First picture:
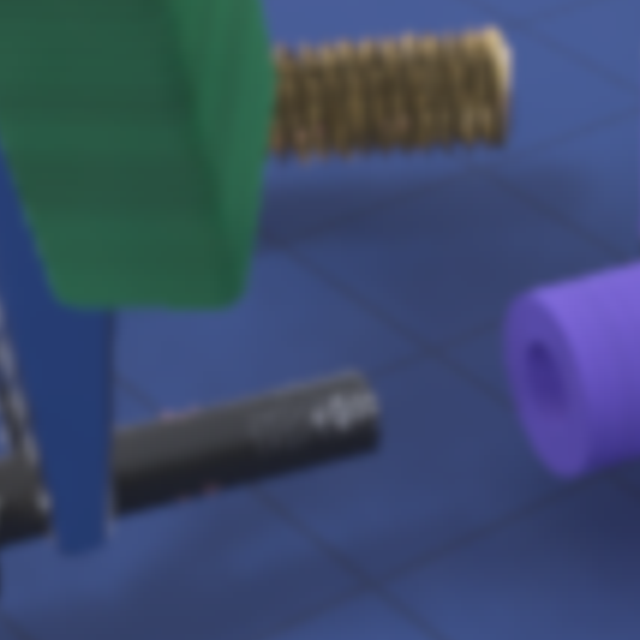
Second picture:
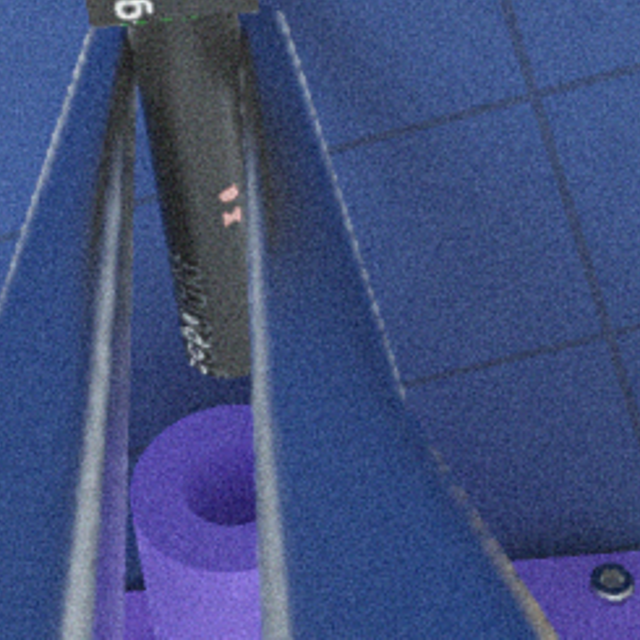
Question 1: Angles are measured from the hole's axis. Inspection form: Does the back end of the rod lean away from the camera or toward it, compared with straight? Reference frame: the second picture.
The back end leans 1.5° toward the camera.

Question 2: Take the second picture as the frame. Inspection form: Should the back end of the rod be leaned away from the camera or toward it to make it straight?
The back end should be leaned 1.5° away from the camera.

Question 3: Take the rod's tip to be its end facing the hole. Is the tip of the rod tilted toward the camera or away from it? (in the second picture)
away

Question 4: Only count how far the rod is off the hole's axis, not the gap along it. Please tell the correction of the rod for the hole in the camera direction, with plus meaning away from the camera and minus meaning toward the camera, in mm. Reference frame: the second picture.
+2.0 mm

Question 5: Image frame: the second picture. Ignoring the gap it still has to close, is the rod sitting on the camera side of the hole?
Yes

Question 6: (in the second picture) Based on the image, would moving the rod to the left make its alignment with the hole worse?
No
